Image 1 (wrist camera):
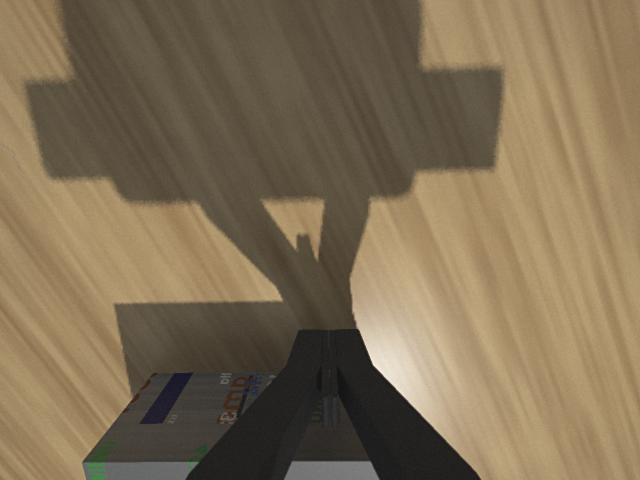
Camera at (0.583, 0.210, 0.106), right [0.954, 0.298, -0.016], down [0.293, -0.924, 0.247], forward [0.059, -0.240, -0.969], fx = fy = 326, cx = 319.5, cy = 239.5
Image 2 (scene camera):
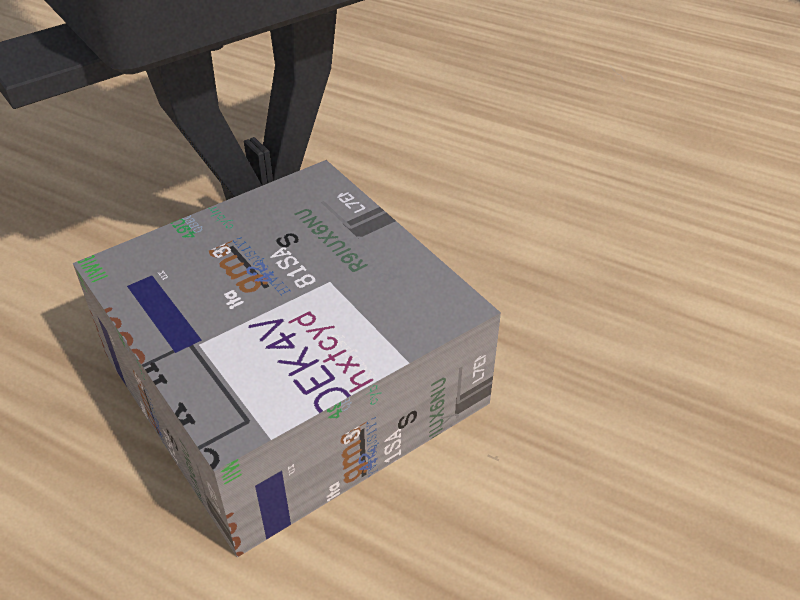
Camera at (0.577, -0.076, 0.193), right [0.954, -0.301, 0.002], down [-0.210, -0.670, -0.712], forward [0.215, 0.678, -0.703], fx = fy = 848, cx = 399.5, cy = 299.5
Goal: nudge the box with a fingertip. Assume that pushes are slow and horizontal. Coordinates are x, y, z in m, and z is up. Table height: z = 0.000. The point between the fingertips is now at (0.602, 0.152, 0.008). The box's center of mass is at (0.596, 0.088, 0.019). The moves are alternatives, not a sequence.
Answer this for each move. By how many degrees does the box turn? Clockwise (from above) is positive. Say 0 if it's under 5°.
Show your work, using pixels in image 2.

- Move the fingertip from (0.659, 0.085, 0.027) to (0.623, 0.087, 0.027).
Center of mass: (286, 335)
Path: (503, 274) to (379, 296)
The line of the push goes through the center of mass.
That leaves almost no lever to turn it.
Answer: 0

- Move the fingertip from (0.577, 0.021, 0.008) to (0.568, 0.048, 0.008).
Center of mass: (286, 335)
Path: (271, 590) to (212, 501)
Looking along the push, its line passes 0.040 m left of the center of mass.
Pushing on the left turns it clockwise.
Answer: 10
